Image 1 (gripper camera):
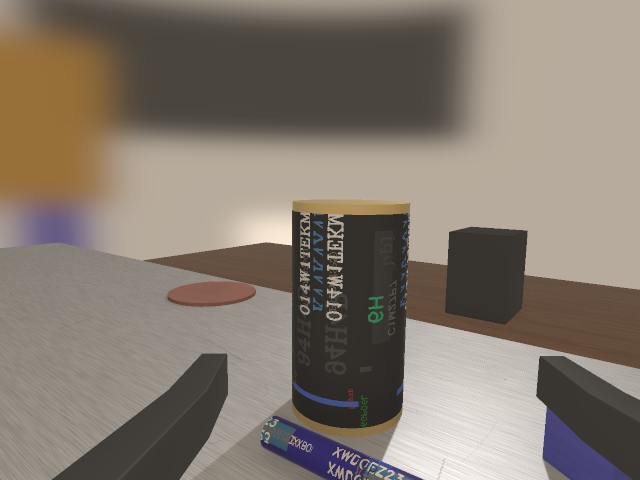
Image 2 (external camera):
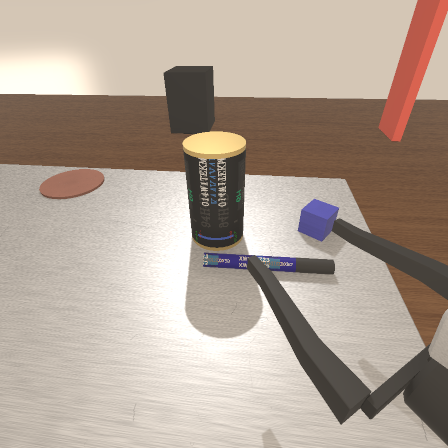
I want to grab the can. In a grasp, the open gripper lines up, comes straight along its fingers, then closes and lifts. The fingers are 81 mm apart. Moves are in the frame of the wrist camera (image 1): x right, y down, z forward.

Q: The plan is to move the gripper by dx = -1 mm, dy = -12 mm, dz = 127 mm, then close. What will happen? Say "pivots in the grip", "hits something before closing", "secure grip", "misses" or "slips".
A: secure grip

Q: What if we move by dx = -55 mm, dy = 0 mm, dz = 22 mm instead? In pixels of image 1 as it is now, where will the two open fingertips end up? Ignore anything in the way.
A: [68, 351] and [327, 353]

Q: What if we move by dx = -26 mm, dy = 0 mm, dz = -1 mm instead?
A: [126, 375] and [438, 377]
